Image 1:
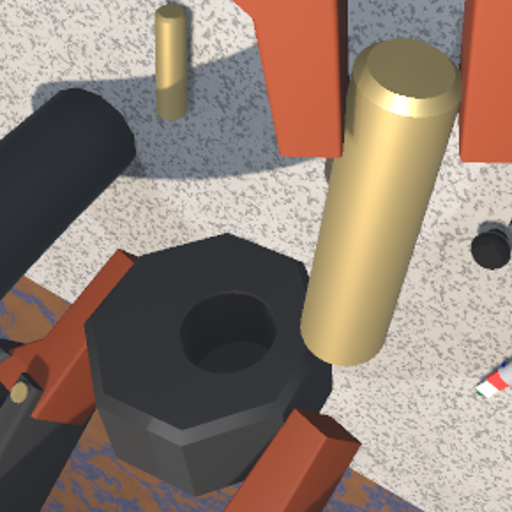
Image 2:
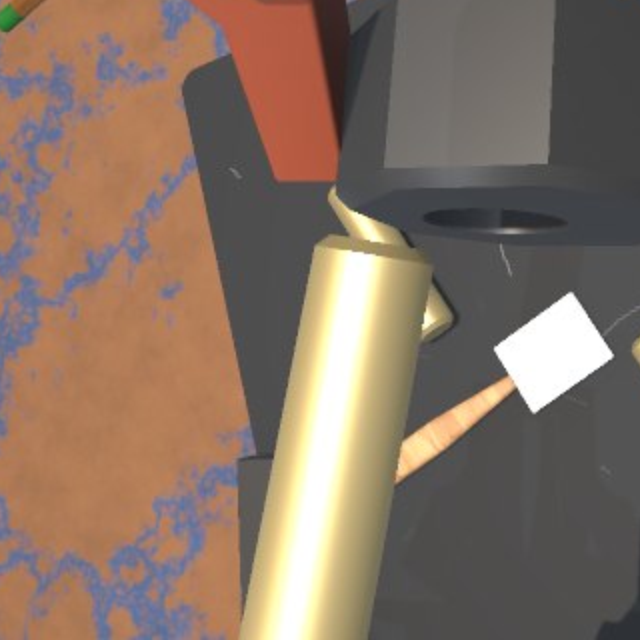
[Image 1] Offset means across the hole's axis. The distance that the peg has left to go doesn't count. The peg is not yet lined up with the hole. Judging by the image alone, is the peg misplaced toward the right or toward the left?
Toward the right
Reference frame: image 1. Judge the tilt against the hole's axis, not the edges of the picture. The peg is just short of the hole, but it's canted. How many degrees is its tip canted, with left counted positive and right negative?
+9°
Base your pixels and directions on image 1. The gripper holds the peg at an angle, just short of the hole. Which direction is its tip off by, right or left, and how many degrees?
Left, 9 degrees
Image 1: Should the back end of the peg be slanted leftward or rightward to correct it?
It should be slanted leftward.
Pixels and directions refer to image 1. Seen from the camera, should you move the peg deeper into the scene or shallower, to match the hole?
Deeper
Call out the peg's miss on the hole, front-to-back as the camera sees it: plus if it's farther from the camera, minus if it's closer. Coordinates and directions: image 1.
-6 mm
